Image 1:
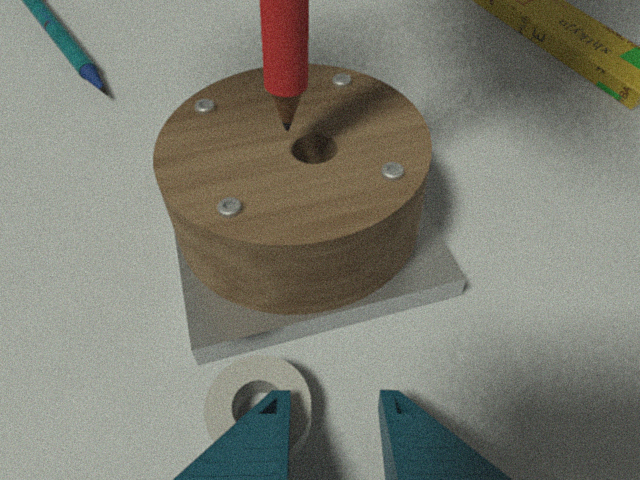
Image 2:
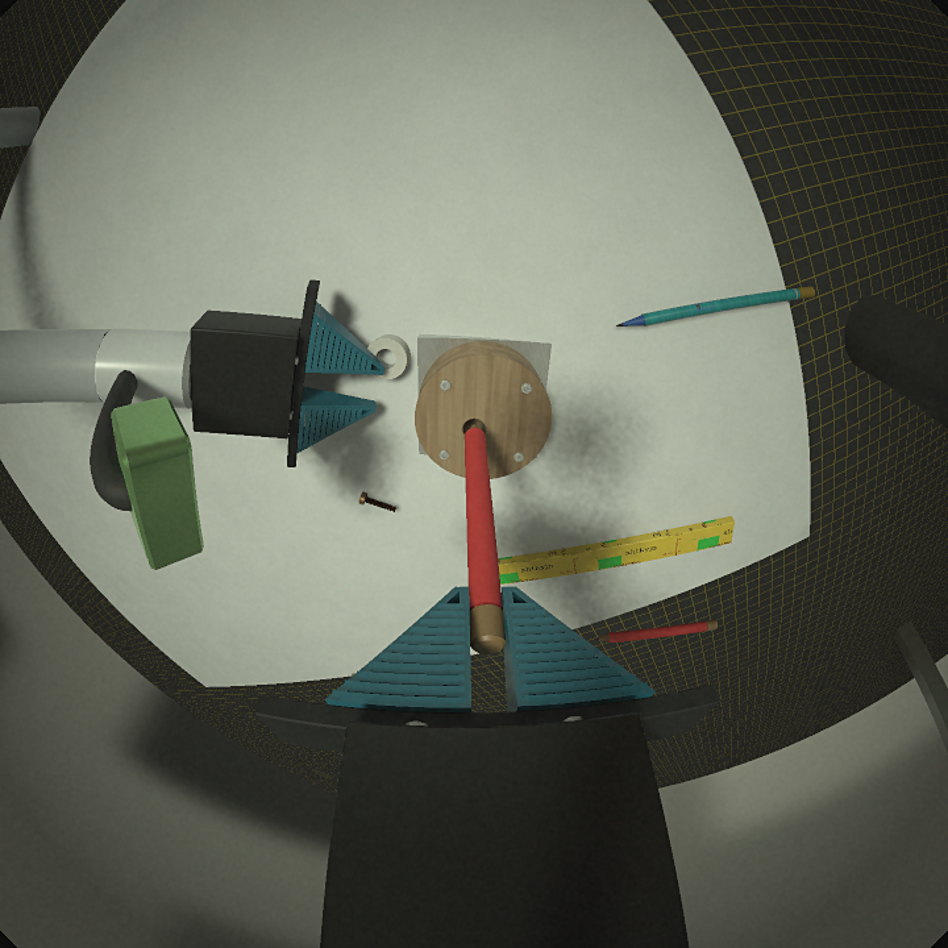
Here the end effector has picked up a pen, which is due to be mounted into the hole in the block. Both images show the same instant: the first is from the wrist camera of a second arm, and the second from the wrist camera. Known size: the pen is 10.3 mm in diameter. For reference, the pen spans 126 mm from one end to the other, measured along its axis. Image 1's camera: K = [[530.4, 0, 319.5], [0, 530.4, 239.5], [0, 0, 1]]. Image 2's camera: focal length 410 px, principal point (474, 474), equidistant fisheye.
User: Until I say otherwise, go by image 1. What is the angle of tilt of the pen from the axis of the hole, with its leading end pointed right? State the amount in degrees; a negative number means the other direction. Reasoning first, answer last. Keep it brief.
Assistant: Leading end at (287, 130)
30 mm back along its center line: (284, 12)
If it were straight, that would be at (276, 14)
The difference has a component of 8.1 px right
At about 4.79 px/mm, that's 8.1 / 4.79 = 1.7 mm
Its back end leans asin(1.7 / 30) = 3° that way, so its leading end points left
So: -3

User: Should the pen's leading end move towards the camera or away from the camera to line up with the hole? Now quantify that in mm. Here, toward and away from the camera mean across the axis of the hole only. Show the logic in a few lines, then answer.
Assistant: Image 1: leading end at (287, 130), hole at (314, 146)
Image 2: leading end at (474, 424), hole at (474, 429)
Let g be the gap along the axis, d the offset away from image 1's camera, and s the offset to the right in image 1
s ≈ -6.7 mm
In image 1 it looks 4.5 mm out along the axis: 0.77 g + 0.64 d + 0.02 s = 4.5
In image 2 it looks 0.1 mm across the axis (right is positive): 0.95 d - 0.3 s = 0.1
Solving: g = 7.7 mm, d = -2.0 mm
So: 2.0 mm away
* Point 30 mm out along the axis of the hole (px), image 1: (309, 41)
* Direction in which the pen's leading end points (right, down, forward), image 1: [-0.03, 0.67, 0.74]
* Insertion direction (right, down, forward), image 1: [0.03, 0.65, 0.76]
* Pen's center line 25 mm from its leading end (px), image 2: (475, 450)
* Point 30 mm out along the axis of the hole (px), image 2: (475, 457)
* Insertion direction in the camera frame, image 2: [-0.02, -0.54, 0.84]
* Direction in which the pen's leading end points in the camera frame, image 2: [-0.03, -0.59, 0.81]
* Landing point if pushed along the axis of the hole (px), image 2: (473, 417)
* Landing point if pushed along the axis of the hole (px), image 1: (289, 153)
